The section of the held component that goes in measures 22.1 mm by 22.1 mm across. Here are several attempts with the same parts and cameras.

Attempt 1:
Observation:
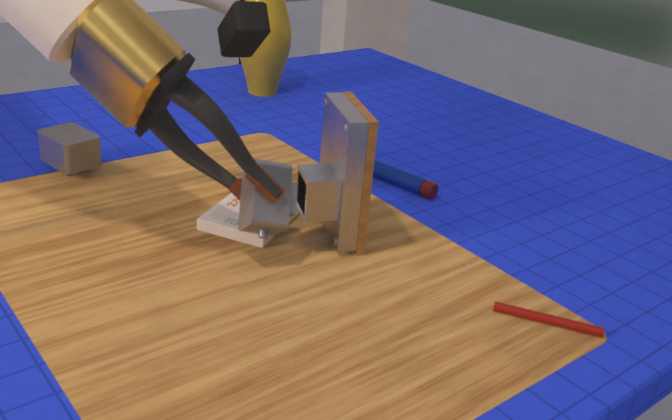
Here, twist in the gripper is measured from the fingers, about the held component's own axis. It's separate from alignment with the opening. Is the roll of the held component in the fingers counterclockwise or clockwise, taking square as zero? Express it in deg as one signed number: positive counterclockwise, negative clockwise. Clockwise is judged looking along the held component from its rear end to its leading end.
0
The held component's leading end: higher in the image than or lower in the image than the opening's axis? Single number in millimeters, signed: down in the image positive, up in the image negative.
5.9

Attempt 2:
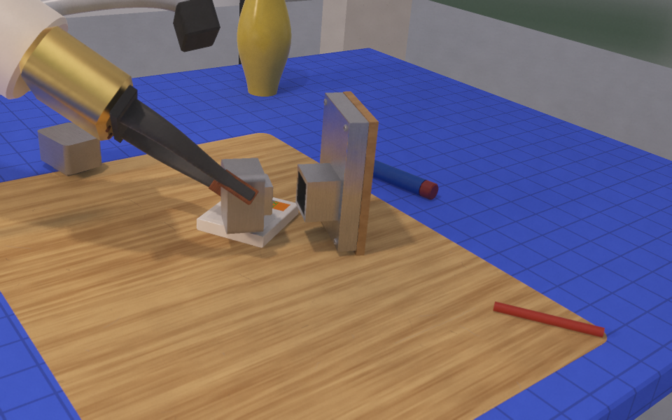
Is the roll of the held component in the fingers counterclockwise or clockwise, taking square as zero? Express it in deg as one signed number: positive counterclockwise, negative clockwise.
-29
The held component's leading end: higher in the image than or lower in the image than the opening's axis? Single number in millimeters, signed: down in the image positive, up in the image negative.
-0.3
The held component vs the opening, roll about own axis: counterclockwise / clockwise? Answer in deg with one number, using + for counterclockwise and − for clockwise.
0

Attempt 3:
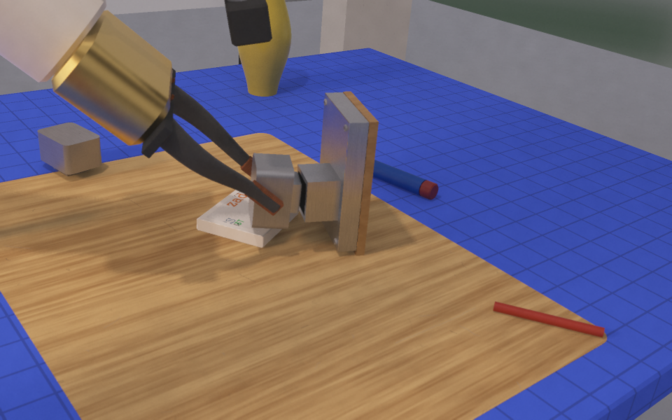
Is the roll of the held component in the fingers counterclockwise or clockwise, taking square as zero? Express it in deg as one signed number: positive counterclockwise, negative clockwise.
0
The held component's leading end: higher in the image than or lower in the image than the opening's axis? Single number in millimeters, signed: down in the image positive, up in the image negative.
-0.7
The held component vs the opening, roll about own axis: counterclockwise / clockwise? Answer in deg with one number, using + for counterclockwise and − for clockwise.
-1

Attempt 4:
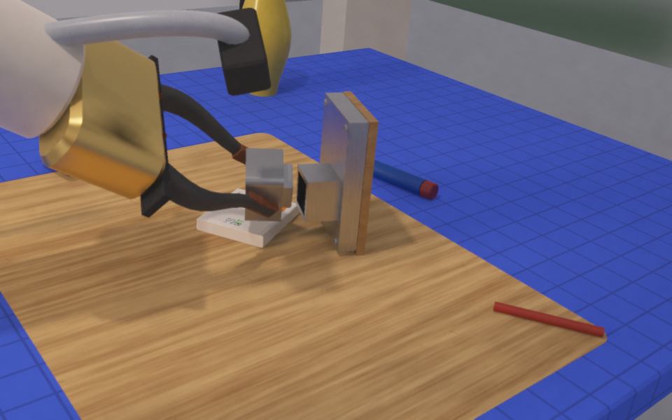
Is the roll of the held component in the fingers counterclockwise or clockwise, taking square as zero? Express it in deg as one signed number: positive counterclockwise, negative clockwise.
0
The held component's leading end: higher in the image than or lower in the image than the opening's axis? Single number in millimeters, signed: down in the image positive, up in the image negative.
-5.3
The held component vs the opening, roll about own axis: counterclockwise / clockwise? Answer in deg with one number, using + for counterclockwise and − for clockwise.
-25

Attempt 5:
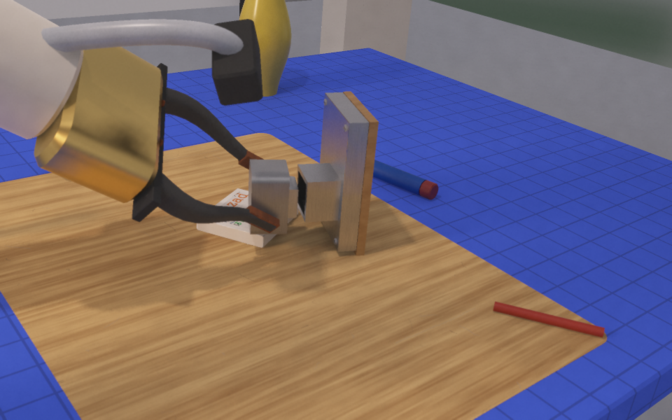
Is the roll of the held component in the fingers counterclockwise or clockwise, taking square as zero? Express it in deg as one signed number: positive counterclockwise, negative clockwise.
25
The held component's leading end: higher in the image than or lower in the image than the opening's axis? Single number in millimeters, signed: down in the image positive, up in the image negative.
2.6
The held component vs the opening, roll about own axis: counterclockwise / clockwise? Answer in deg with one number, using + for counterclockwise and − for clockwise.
0
